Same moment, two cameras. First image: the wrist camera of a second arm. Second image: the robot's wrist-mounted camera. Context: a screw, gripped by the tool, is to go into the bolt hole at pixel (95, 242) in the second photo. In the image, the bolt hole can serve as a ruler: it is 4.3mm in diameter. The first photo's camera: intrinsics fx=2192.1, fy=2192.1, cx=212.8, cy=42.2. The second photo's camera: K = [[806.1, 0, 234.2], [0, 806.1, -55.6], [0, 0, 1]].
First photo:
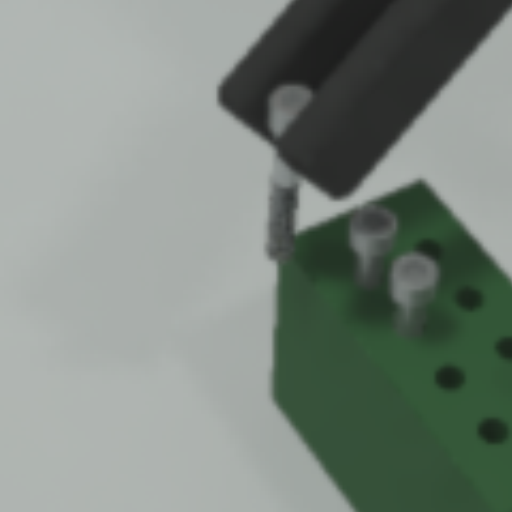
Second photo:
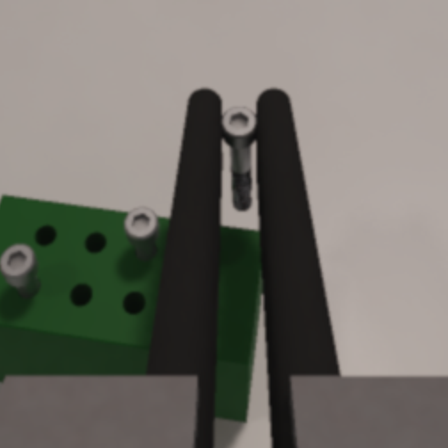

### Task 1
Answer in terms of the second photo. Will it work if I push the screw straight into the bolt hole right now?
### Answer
Not yet. Shift the screw 29 mm left and 1 mm closer to the camera. Then push it straight in.
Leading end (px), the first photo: (278, 252)
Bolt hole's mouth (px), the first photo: (450, 377)
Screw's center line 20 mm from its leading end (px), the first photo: (288, 154)
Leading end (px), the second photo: (242, 202)
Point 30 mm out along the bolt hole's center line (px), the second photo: (73, 164)
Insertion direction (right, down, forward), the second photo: [0.00, 0.70, 0.71]
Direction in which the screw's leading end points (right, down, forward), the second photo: [0.02, 0.69, 0.73]
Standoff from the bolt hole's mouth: 4 mm
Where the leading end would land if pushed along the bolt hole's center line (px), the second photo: (242, 211)
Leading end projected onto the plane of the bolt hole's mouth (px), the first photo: (278, 270)
